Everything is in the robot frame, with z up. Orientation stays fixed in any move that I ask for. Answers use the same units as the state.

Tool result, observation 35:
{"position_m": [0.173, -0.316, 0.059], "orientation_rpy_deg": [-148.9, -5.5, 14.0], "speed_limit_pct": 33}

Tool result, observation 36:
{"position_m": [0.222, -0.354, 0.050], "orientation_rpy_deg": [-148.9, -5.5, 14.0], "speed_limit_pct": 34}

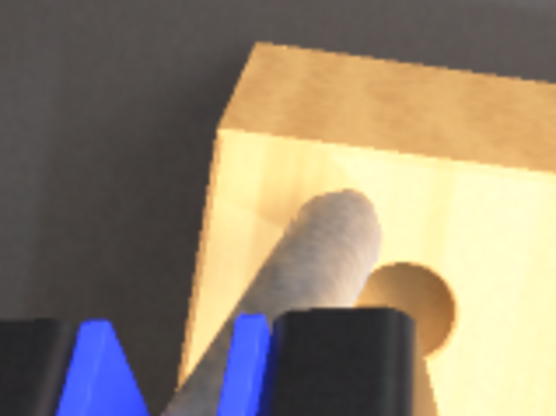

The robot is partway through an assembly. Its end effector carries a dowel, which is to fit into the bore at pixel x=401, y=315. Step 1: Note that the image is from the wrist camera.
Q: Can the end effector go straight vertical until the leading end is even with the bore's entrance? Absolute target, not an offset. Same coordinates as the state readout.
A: [0.222, -0.354, 0.050]

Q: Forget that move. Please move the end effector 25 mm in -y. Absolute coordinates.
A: [0.222, -0.379, 0.050]

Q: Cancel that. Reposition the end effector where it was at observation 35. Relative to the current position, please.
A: [-0.049, 0.038, 0.009]
